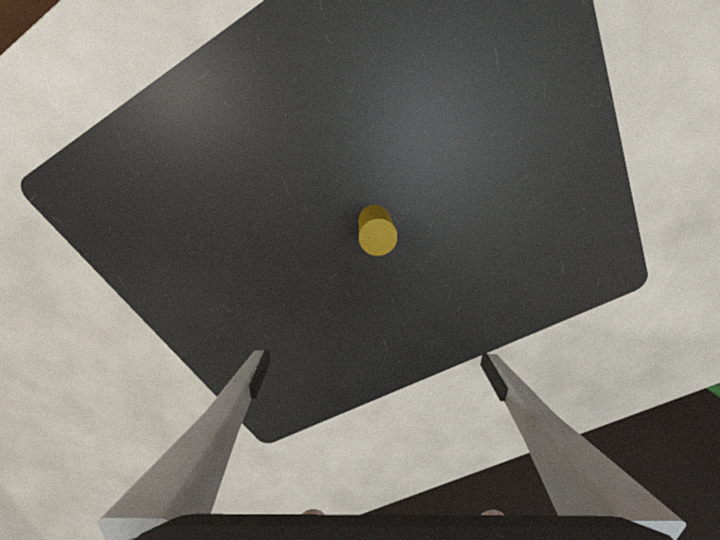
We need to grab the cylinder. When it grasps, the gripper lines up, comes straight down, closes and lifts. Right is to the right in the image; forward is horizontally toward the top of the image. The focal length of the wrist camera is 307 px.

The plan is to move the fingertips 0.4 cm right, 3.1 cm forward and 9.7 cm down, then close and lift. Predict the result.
It's held firmly, and lifts cleanly.

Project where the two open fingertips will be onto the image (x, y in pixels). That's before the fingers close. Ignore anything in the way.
[307, 228] and [441, 231]

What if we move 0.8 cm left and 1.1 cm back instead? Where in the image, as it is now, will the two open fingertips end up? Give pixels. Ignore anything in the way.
[254, 376] and [458, 378]

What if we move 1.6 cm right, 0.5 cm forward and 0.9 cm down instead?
[307, 335] and [508, 338]

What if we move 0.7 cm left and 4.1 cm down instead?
[277, 308] and [442, 311]

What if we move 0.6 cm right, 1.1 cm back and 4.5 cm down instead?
[301, 321] and [458, 324]
